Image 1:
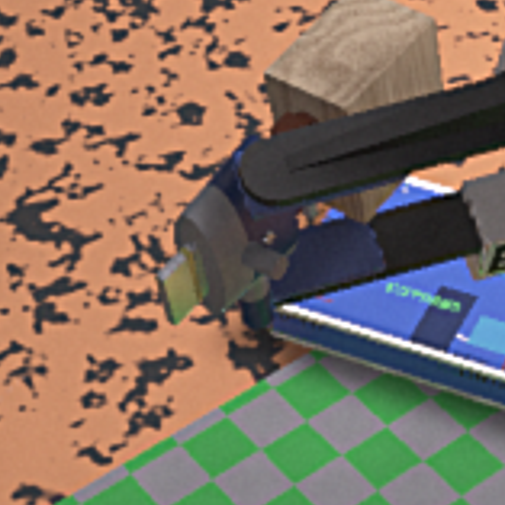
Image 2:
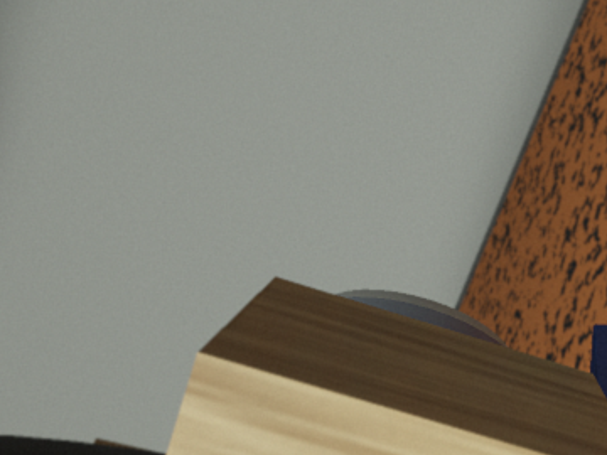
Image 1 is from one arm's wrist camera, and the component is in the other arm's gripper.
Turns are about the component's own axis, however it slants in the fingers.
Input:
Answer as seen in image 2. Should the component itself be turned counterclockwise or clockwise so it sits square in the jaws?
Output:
counterclockwise
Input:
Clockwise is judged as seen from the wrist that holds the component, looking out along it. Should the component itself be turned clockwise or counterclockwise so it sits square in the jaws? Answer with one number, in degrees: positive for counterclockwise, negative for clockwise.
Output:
18
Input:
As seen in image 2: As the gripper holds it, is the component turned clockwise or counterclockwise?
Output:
clockwise
